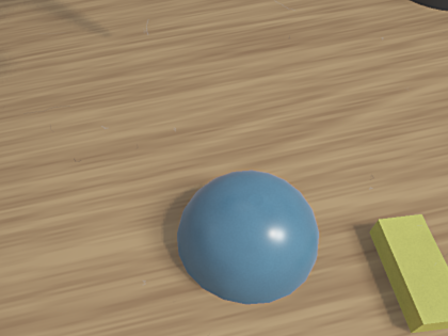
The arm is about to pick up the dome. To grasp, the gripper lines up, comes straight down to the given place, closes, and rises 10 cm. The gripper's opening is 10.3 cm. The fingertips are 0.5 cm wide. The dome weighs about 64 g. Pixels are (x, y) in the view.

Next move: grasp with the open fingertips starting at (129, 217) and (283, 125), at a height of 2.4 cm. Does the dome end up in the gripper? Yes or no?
No
